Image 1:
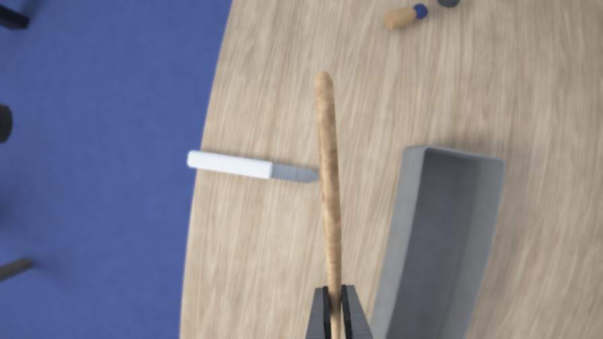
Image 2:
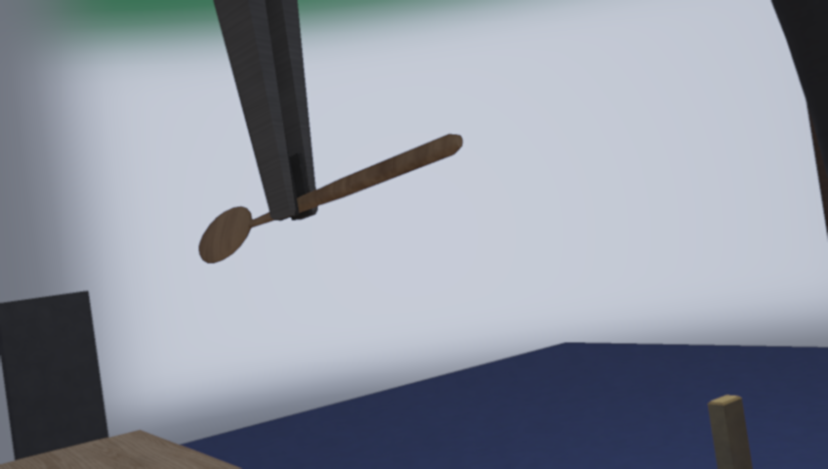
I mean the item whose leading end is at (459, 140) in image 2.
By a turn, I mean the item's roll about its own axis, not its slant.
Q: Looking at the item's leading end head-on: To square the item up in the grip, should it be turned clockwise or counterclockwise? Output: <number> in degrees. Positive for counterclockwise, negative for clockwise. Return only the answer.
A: +24
